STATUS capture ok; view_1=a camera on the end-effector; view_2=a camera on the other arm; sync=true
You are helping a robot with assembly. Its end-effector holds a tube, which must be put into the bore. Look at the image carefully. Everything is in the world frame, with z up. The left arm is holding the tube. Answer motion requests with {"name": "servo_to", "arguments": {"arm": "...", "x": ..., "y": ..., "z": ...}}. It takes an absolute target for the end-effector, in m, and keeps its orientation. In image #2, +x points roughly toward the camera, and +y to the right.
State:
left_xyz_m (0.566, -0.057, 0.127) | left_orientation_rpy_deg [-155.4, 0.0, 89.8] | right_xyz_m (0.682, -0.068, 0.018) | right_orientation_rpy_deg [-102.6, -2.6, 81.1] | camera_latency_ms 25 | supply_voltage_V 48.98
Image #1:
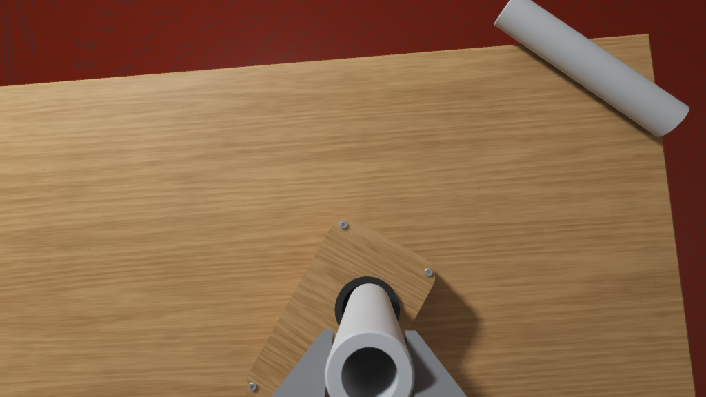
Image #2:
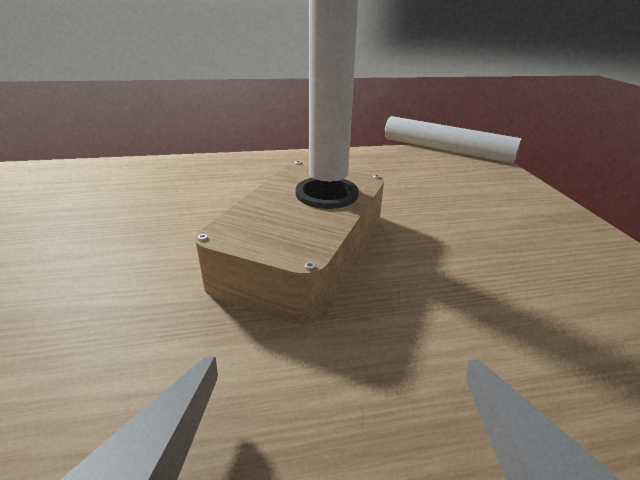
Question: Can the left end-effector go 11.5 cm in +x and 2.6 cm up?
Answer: {"name": "servo_to", "arguments": {"arm": "left", "x": 0.681, "y": -0.057, "z": 0.153}}
